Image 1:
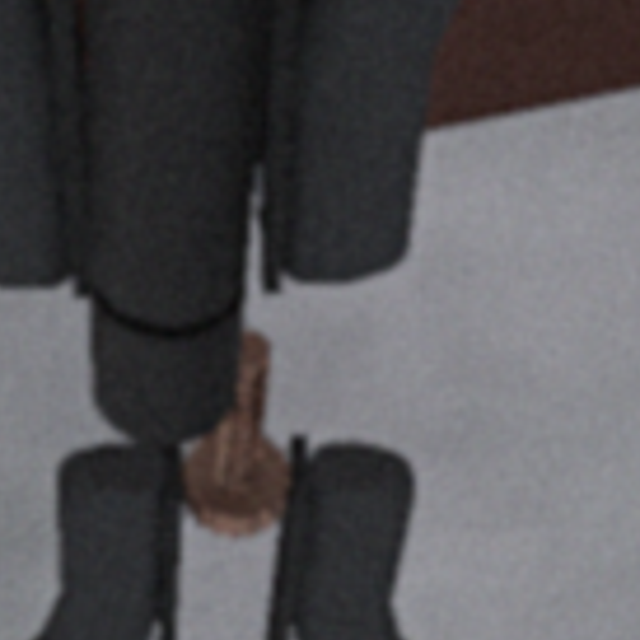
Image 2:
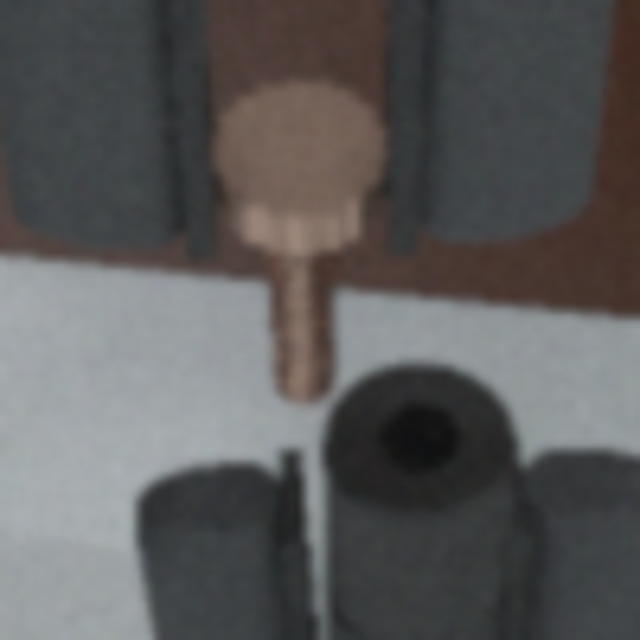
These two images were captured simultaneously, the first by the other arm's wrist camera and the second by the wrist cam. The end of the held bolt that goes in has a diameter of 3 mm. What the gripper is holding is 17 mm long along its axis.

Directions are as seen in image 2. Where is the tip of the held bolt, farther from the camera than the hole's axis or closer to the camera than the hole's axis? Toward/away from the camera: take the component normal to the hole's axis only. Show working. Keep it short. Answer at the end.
Image 2: tip at (305, 381), hole at (419, 437)
Image 1: tip at (247, 347), hole at (164, 388)
Let g be the gap along the axis, d the offset away from image 2's camera, and s the offset to the right in image 2
s ≈ -5.1 mm
In image 2 it looks 2.3 mm out along the axis: 0.55 g + 0.84 d + 0.03 s = 2.3
In image 1 it looks -2.6 mm out along the axis: 0.56 g - 0.83 d + 0.06 s = -2.6
Solving: g = 0.1 mm, d = 2.8 mm
=> Farther
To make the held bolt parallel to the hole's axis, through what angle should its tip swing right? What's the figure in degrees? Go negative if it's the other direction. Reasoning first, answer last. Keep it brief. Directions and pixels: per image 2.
Tip at (305, 381)
10 mm back along its center line: (302, 247)
If it were straight, that would be at (302, 247)
The difference has a component of 0.0 px left
At about 23.77 px/mm, that's 0.0 / 23.77 = 0.0 mm
Its back end leans asin(0.0 / 10) = 0° that way
=> 0
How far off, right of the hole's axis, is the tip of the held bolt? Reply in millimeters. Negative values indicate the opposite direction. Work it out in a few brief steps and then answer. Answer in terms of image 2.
Tip at (305, 381), hole at (419, 437)
Gap along the axis ≈ 0.2 mm
Pushed straight in, it lands at (305, 382)
Its miss has a component of 115.1 px left
Scale that way ≈ 22.42 px/mm
Offset = 115.1 / 22.42 = 5.1 mm
=> -5.1
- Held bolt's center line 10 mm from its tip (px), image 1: (239, 437)
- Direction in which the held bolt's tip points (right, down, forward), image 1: [0.03, -0.57, -0.82]
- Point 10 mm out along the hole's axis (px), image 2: (424, 305)
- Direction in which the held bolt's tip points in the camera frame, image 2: [0.03, 0.56, 0.83]
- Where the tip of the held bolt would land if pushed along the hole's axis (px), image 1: (248, 346)
